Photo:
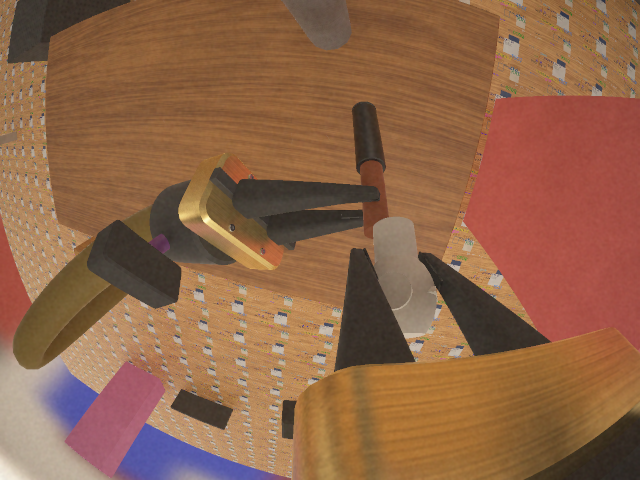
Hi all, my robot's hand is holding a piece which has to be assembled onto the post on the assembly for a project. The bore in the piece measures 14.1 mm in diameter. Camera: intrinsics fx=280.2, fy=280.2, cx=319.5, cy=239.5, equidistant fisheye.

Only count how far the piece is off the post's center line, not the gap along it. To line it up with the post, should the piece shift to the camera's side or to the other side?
the other side
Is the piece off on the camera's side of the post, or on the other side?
the camera's side
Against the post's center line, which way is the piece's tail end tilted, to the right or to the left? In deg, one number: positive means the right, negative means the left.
0
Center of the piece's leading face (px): (393, 227)
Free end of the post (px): (377, 232)
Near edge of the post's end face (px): (376, 225)
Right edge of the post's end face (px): (390, 231)
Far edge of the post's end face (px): (378, 238)
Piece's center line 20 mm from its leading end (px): (396, 265)
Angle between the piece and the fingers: 40°
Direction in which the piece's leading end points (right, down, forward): [0.03, -0.89, 0.45]
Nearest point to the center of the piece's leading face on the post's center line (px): (377, 235)
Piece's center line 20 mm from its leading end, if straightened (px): (397, 264)
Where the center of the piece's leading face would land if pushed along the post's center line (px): (392, 224)
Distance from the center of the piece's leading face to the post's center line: 10.5 mm
